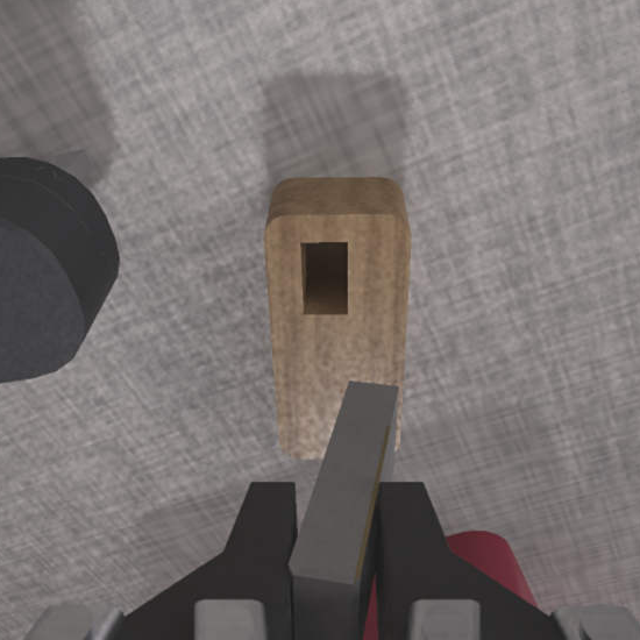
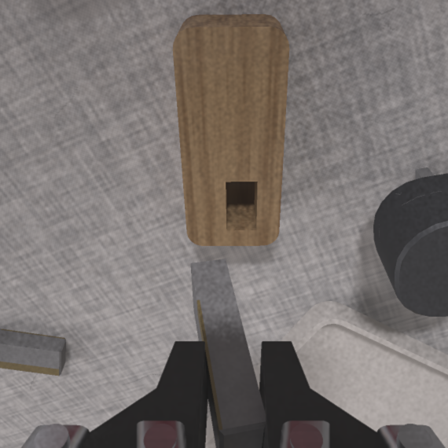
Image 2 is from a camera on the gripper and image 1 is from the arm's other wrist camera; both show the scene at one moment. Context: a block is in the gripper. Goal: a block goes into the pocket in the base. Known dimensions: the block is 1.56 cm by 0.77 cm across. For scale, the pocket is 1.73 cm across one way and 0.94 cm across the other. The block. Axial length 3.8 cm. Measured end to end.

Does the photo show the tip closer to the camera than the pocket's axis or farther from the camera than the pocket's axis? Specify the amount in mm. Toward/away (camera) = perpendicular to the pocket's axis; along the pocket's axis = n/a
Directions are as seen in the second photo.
Closer, 3.0 mm

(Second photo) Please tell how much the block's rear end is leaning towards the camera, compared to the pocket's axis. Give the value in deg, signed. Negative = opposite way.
-7

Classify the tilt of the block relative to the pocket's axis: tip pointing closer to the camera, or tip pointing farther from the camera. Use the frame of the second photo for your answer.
Closer

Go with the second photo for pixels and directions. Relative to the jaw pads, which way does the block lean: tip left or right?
Left

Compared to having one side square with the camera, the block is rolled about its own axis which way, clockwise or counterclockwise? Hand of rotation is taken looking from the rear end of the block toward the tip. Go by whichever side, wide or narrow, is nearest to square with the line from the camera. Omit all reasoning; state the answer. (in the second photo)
Clockwise

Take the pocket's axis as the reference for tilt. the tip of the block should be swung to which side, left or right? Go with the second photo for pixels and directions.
right

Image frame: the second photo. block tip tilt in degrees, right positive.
-11
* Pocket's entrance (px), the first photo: (324, 279)
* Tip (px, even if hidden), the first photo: (372, 422)
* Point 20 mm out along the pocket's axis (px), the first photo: (323, 336)
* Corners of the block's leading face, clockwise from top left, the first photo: (354, 382), (395, 387), (390, 461), (352, 456)
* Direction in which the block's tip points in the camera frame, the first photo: [0.19, -0.43, 0.88]
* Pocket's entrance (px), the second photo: (241, 206)
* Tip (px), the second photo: (208, 283)
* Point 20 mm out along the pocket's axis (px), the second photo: (242, 245)
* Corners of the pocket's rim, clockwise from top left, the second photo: (225, 181), (257, 181), (256, 230), (226, 230)
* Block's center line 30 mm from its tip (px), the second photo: (233, 405)
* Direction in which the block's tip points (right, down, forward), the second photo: [-0.19, -0.63, 0.75]
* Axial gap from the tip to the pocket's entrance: 39.0 mm
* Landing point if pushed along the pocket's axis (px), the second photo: (214, 197)
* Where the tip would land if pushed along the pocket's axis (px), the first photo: (364, 292)

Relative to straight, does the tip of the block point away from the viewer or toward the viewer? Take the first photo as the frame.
away

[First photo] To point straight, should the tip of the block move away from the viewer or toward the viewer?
toward
